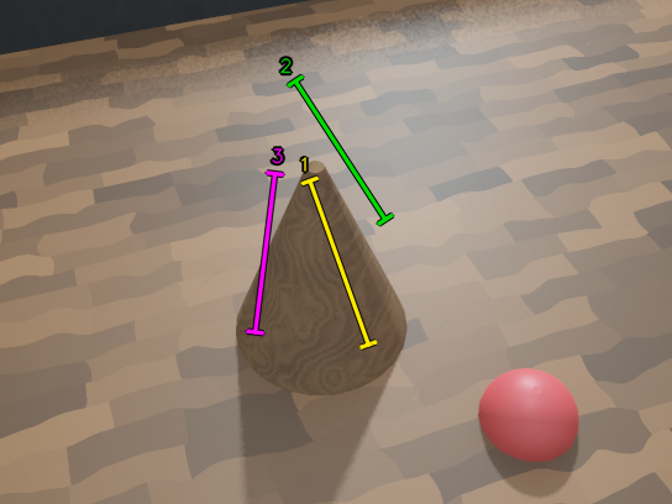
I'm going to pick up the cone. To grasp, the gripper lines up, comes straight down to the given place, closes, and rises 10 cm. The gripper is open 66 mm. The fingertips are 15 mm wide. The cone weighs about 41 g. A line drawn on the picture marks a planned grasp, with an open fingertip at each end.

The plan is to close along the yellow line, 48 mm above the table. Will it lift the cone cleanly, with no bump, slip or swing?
Yes
